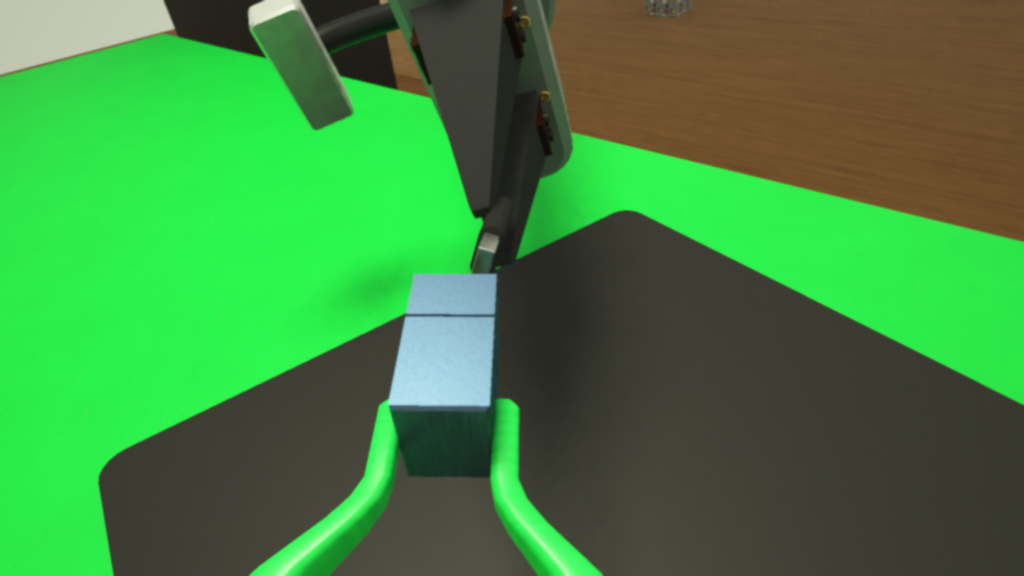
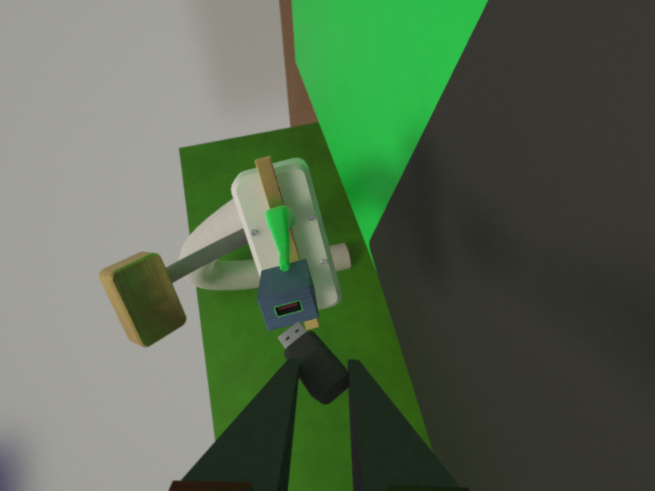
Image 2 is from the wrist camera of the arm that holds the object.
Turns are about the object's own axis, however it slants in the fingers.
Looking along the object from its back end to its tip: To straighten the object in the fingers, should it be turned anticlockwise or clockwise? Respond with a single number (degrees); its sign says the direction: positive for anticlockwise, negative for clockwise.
-32
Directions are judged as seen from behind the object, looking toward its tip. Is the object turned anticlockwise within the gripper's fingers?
Yes
